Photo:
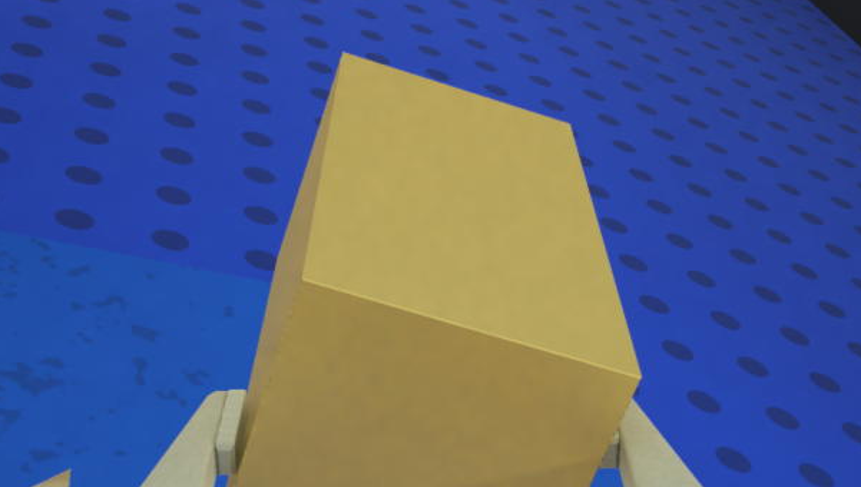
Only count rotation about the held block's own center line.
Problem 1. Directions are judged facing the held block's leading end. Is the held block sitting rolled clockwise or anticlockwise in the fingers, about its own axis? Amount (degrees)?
Anticlockwise, 19.0°
